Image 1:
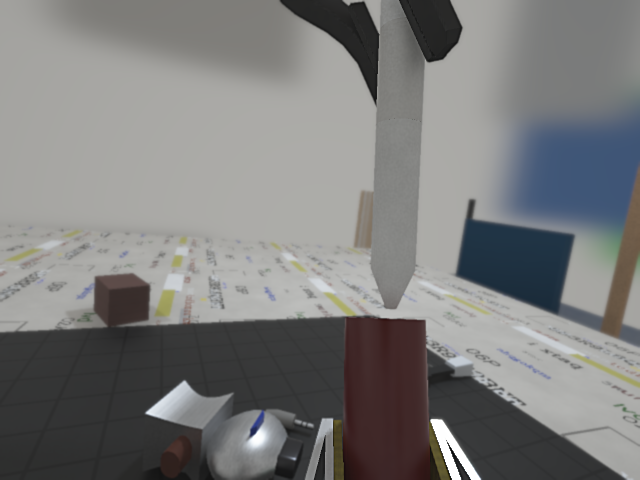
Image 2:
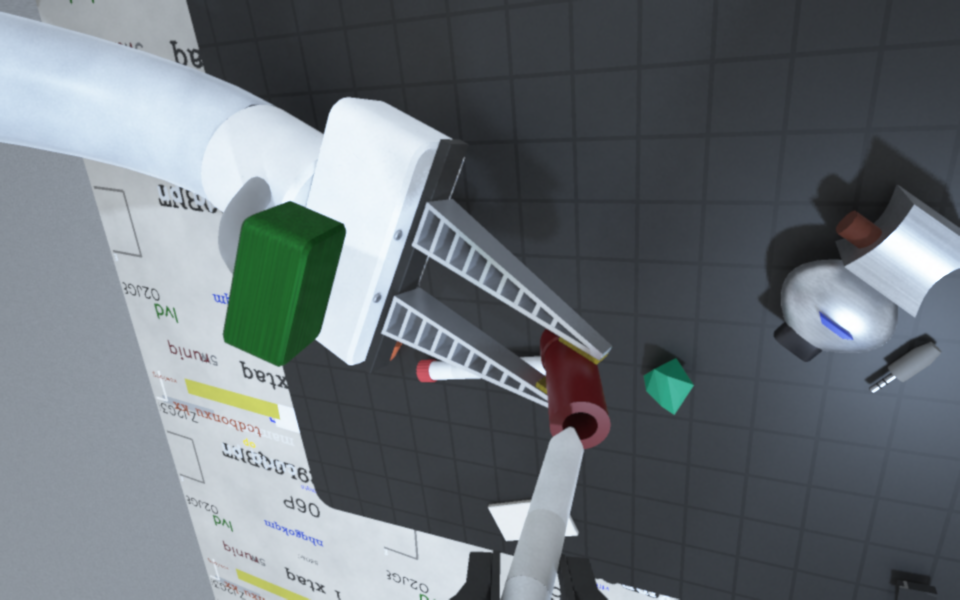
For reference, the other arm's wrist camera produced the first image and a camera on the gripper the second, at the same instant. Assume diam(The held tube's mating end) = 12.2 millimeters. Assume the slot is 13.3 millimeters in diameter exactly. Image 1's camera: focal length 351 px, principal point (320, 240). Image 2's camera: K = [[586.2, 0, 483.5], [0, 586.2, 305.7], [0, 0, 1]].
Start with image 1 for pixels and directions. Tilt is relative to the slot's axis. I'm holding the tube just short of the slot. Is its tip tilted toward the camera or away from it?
Away from the camera.
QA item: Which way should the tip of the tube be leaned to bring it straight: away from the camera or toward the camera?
The tip should be leaned 14° toward the camera.
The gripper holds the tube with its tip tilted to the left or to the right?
The tip is tilted to the left.
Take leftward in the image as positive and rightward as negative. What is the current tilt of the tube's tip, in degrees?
3°
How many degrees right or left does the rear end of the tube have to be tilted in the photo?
3° left.
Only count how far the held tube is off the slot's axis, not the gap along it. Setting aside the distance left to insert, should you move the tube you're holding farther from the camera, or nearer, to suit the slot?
Farther
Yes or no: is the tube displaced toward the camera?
Yes
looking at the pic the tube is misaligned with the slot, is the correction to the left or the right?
to the left
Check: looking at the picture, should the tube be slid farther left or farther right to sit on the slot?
Farther left
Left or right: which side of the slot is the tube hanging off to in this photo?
right
